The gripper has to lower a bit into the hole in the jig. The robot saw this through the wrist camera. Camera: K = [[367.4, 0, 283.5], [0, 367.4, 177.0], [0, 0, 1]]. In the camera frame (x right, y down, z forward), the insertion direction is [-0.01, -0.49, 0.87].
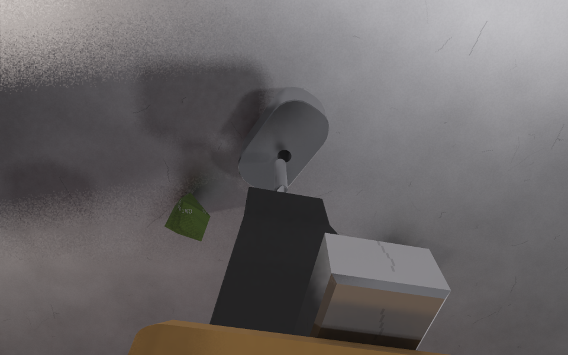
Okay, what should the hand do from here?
Swing the bit's rear end 4.8° away from the camera, pivoting on its leading end. Move the bit 2 mm right. Then slide it straight in.
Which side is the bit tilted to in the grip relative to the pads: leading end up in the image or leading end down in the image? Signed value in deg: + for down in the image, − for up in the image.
+4.9
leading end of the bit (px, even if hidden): (280, 163)
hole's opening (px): (284, 156)
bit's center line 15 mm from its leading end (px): (280, 178)
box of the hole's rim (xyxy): [277, 149, 291, 162]
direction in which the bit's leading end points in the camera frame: [-0.02, -0.41, 0.91]
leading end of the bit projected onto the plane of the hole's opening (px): (280, 155)
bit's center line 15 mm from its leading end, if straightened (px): (280, 180)
